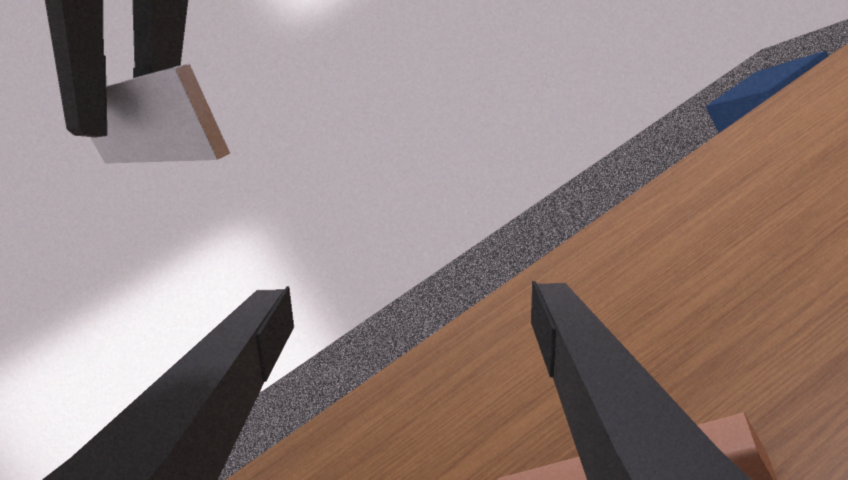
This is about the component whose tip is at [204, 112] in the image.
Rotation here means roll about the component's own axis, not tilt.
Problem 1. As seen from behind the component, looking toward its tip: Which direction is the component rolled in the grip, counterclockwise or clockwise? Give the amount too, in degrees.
clockwise, 27.3°
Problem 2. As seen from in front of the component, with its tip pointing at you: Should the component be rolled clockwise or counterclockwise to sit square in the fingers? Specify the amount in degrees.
clockwise, 27.3°
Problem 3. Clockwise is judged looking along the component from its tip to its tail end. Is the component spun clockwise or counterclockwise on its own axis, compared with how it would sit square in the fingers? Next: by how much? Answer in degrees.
counterclockwise, 27.3°
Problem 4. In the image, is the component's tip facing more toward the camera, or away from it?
toward
